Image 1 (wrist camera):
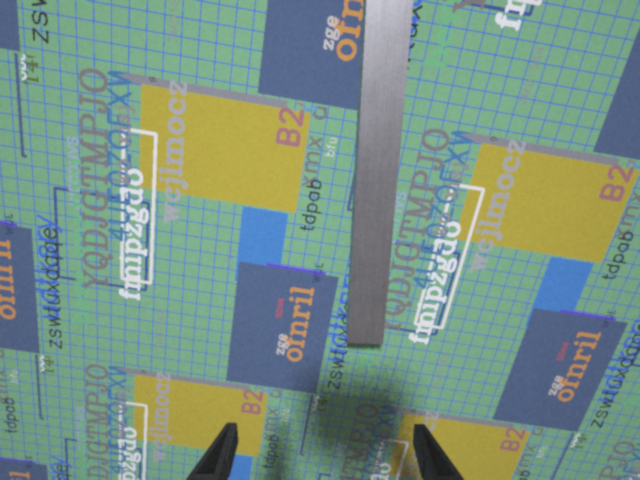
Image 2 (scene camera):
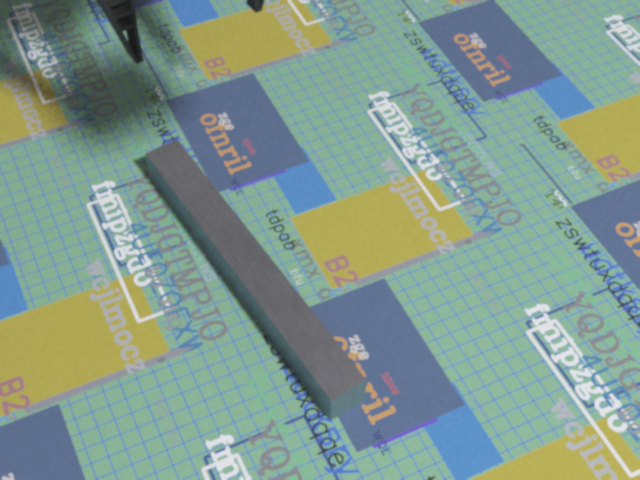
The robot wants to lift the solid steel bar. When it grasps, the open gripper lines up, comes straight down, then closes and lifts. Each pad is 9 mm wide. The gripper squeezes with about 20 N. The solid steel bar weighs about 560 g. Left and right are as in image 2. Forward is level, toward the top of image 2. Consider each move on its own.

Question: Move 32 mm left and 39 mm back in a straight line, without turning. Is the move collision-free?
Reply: Yes

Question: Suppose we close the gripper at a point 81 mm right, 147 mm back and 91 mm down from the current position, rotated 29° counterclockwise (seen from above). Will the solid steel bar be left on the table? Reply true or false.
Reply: true

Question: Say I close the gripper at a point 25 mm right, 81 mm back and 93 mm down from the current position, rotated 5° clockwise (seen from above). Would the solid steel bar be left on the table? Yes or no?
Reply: No
